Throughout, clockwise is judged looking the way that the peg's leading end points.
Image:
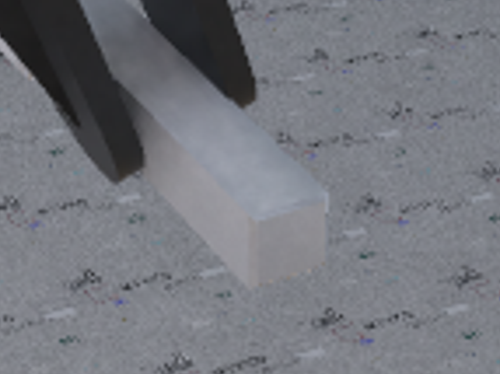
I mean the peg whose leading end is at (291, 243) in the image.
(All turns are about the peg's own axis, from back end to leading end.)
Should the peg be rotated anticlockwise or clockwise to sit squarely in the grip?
Clockwise
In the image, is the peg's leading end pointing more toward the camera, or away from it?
Toward
